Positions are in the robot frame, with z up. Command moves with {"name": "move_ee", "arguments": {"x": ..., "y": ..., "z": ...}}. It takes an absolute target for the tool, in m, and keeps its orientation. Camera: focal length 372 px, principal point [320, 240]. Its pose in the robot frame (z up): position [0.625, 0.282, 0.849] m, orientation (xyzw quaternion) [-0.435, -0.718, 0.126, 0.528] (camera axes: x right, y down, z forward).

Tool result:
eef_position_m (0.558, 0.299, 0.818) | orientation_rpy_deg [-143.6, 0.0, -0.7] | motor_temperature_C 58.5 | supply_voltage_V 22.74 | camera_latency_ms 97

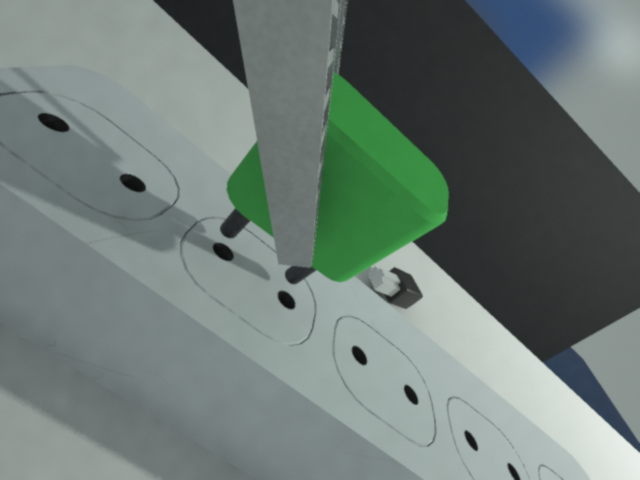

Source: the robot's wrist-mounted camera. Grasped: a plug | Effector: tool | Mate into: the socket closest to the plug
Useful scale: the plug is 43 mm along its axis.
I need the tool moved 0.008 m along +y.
{"name": "move_ee", "arguments": {"x": 0.558, "y": 0.307, "z": 0.818}}
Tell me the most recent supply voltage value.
22.74 V
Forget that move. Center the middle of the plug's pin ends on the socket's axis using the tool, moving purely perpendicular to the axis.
{"name": "move_ee", "arguments": {"x": 0.562, "y": 0.301, "z": 0.818}}
